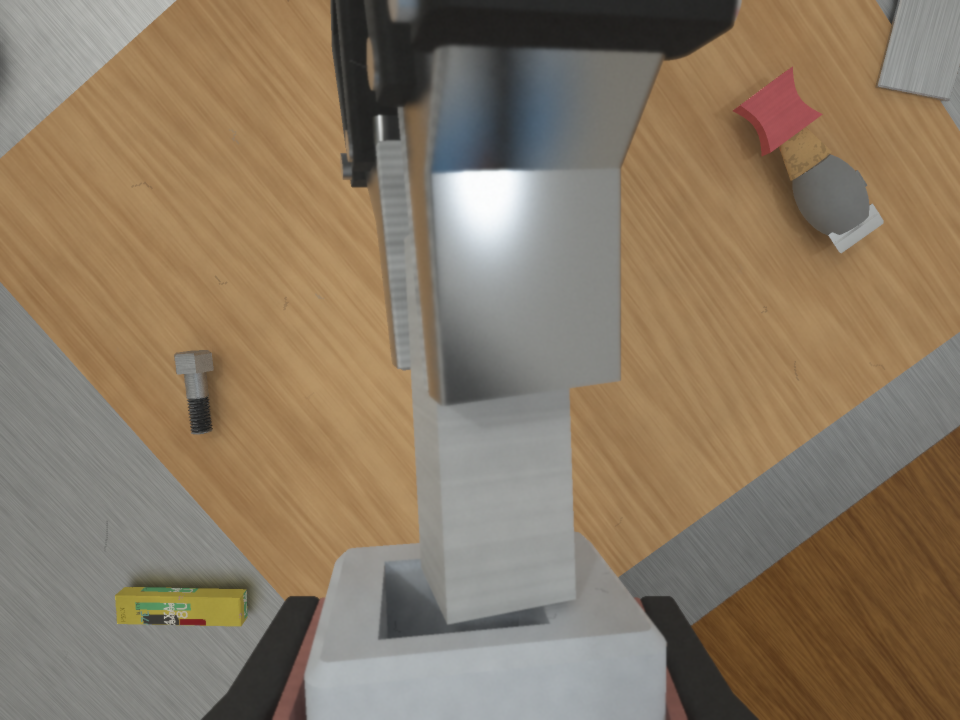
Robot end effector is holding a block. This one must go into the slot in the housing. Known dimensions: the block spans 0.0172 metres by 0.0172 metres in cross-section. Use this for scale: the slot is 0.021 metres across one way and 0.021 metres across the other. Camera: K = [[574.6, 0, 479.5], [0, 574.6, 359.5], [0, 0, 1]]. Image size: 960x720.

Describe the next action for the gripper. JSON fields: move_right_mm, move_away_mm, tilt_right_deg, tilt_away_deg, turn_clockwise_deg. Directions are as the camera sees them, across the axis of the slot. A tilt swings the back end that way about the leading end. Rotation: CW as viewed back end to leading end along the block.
{"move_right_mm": -4.9, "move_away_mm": -0.6, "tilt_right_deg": 1, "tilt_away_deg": -2, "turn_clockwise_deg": 9}
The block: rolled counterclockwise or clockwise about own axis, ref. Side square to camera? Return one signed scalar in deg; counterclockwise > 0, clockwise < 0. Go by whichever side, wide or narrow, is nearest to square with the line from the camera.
17
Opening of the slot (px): (458, 589)
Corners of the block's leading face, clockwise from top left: (421, 567), (527, 549), (576, 599), (447, 624)
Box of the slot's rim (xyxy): [377, 551, 550, 640]
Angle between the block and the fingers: 5°
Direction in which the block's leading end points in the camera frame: [0.04, 1.00, 0.07]
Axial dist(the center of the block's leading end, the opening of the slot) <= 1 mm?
Yes
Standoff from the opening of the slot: 0.5 mm
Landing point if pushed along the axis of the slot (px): (493, 585)
